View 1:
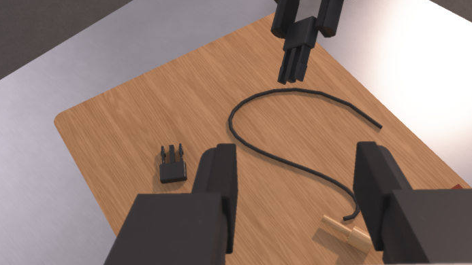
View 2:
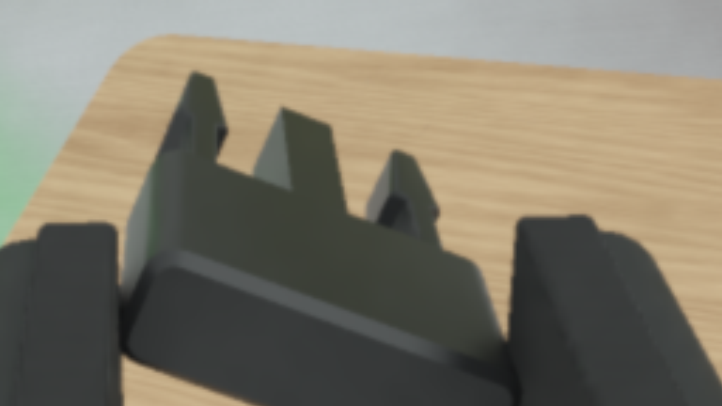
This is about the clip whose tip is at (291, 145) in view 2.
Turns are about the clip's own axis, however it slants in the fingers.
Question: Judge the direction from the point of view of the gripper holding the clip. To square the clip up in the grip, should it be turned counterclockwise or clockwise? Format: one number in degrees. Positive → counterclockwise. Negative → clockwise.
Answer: 23
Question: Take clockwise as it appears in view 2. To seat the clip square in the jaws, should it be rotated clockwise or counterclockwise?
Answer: counterclockwise
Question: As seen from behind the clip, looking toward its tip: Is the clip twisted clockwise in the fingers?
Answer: yes
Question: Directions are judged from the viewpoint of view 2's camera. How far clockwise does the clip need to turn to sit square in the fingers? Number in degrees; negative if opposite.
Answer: -23
